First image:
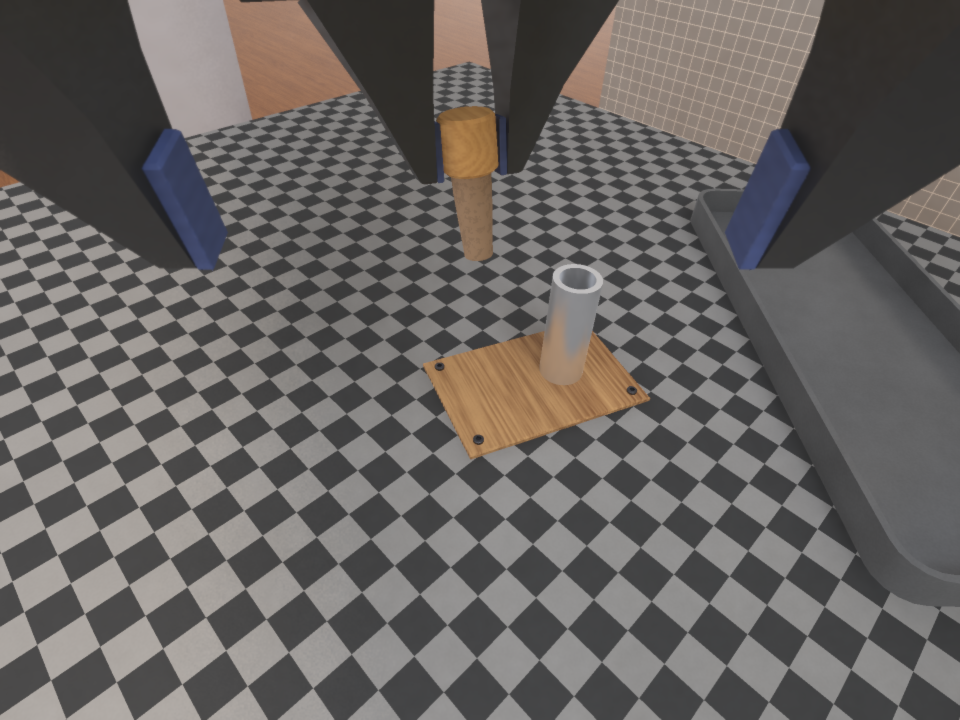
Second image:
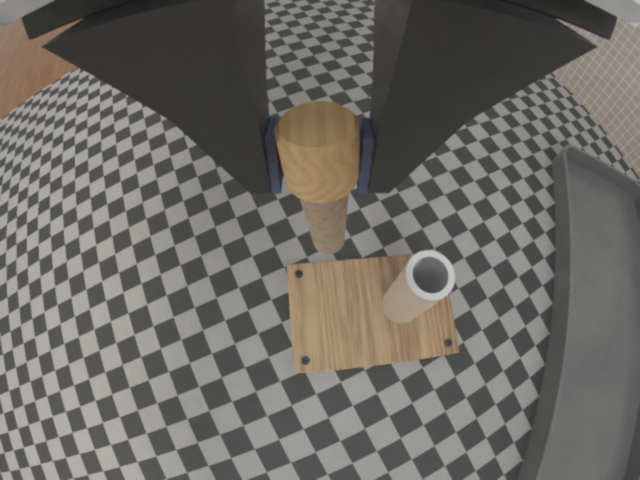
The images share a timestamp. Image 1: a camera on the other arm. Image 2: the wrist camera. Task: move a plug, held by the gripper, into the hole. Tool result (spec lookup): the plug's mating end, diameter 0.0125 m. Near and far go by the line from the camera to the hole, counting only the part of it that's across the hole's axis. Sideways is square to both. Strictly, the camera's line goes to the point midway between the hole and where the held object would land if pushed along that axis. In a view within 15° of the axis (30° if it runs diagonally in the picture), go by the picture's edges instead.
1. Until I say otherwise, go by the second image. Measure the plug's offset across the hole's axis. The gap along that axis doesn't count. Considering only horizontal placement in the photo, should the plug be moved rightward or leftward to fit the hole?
It should be moved rightward.

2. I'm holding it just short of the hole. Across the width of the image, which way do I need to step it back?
To the right.

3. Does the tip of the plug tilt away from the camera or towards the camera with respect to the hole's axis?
Towards

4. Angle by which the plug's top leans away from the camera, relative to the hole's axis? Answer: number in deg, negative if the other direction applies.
4.9
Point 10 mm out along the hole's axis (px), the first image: [582, 254]
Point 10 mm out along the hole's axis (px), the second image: [440, 265]
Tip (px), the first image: [478, 254]
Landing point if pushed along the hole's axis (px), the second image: [327, 253]
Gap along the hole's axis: 11.6 mm
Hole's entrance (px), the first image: [577, 278]
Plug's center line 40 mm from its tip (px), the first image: [467, 133]

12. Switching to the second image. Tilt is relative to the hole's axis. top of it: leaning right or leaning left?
left

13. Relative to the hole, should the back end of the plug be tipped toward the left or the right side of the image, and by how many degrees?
Toward the right side, 7.8 degrees
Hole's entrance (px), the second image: [430, 274]
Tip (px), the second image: [328, 240]
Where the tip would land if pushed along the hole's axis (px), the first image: [477, 282]
